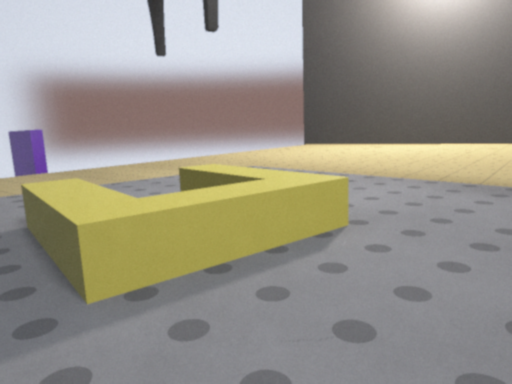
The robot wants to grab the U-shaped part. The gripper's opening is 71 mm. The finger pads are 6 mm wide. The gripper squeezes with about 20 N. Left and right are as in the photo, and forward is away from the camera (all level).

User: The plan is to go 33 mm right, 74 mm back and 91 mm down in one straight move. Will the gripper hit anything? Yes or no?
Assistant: Yes
